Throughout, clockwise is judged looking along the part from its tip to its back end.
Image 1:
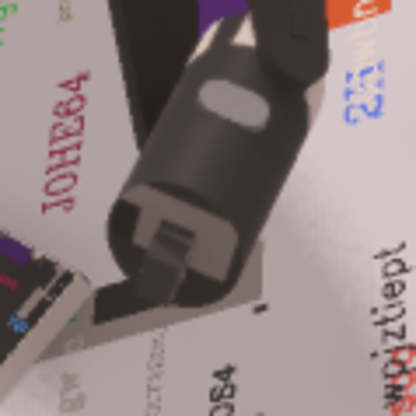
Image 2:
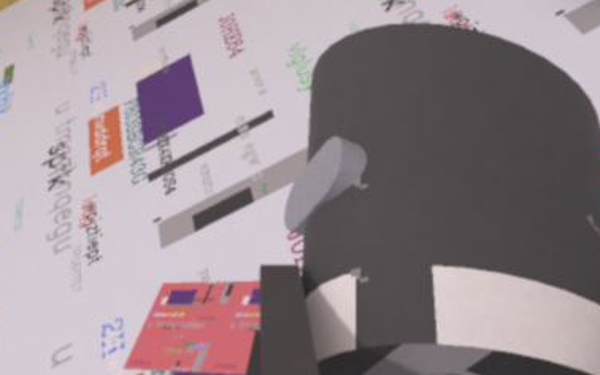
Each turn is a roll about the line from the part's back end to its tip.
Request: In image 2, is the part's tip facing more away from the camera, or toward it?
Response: away
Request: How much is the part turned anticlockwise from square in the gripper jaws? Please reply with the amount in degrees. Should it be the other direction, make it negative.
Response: 25
